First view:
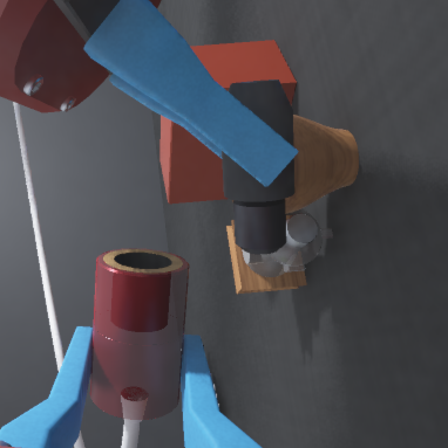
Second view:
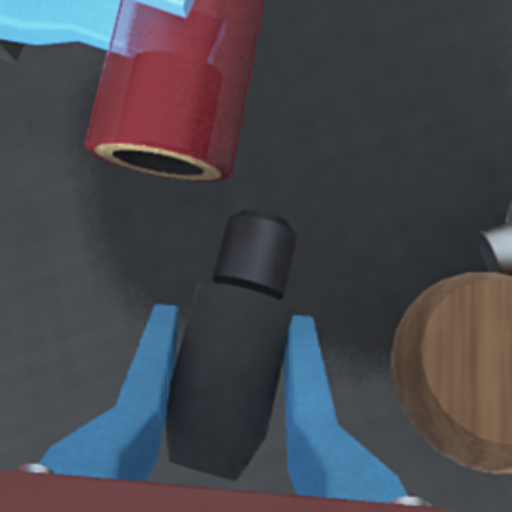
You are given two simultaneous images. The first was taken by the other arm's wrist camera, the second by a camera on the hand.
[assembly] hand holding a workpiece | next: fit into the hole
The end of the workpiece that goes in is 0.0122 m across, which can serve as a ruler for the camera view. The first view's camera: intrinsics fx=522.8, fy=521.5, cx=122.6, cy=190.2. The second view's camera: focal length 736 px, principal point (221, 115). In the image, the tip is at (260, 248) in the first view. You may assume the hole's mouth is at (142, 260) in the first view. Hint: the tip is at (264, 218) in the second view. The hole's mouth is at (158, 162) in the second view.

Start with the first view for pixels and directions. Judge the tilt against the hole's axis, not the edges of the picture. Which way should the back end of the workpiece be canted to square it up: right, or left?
It should be canted right.
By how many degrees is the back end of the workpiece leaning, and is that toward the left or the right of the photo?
8°, toward the left.
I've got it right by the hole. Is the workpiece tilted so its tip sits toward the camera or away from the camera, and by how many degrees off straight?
Tip away from the camera, 5°
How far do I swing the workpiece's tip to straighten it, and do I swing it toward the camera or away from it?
5°, toward the camera
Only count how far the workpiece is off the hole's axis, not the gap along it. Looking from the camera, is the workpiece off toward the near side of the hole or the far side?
Far side
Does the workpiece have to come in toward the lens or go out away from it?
in
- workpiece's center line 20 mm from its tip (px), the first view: (257, 168)
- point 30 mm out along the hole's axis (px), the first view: (151, 124)
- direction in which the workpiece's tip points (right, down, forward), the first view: [0.09, 0.97, 0.21]
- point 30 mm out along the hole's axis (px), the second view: (109, 390)
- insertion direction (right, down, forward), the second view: [0.18, -0.94, 0.27]
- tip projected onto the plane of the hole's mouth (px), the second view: (265, 214)
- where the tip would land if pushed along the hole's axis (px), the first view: (260, 251)
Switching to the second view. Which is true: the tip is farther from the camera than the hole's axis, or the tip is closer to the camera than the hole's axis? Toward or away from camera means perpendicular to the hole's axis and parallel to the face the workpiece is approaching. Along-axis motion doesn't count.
farther
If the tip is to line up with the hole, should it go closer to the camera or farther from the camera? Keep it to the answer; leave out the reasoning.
closer
